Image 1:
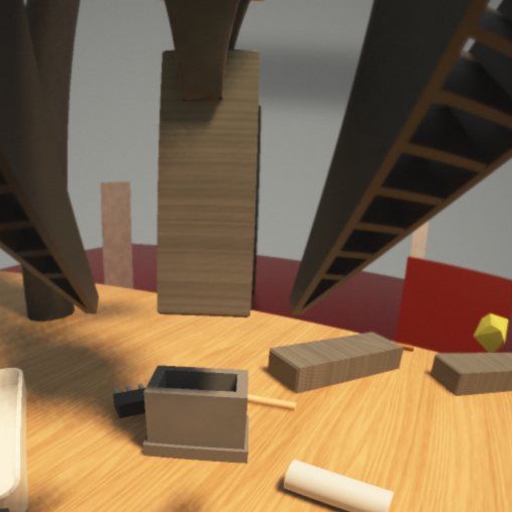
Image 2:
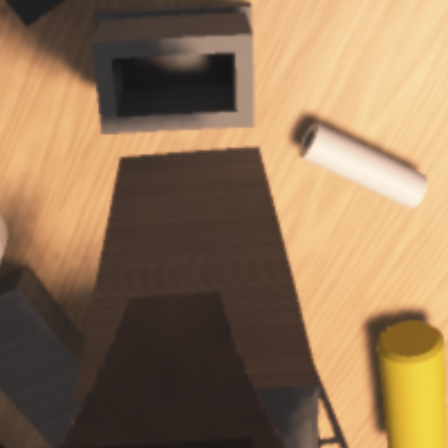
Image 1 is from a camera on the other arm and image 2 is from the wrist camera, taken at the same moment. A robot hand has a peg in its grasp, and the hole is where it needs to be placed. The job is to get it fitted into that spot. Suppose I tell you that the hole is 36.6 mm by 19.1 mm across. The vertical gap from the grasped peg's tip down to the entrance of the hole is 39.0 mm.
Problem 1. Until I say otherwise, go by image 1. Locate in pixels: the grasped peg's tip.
(205, 311)

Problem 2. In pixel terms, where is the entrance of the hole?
(199, 380)

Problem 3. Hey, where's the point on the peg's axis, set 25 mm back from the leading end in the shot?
(206, 250)

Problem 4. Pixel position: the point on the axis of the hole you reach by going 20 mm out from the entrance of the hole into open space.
(199, 341)

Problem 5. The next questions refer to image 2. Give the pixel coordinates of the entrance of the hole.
(175, 85)

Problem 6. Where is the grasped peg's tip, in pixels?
(192, 182)

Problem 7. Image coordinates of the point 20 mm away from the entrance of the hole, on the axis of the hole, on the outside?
(174, 107)

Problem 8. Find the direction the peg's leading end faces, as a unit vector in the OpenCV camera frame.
[0.00, -0.56, 0.83]

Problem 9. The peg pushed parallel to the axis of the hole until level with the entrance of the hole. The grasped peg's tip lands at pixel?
(190, 128)

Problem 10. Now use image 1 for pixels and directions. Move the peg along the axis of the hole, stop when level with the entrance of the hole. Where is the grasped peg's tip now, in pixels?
(204, 395)

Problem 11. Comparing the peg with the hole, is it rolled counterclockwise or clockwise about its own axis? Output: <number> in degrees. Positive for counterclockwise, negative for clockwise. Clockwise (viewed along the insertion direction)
1.7

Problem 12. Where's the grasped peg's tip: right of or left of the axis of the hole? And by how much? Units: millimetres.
2 mm right

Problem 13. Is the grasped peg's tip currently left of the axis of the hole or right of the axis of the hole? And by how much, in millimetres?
2 mm right

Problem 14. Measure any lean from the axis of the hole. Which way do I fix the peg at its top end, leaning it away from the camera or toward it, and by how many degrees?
Toward the camera, 3.9°

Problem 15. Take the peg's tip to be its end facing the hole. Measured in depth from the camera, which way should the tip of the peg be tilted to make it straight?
Away from the camera

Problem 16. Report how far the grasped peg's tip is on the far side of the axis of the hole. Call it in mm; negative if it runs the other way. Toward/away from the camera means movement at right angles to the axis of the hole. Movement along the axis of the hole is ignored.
-15

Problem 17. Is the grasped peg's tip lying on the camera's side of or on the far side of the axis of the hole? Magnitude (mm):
15 mm to the camera's side

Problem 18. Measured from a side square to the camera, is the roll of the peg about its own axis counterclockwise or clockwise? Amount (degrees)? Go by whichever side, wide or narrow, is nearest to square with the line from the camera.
3.8 degrees clockwise

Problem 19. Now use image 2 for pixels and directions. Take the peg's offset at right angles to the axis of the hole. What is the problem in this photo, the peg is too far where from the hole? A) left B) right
B

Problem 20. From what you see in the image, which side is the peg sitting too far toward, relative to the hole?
The right

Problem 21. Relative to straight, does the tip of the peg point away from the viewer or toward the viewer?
away

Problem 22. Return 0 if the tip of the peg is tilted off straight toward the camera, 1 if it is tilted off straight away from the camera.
1
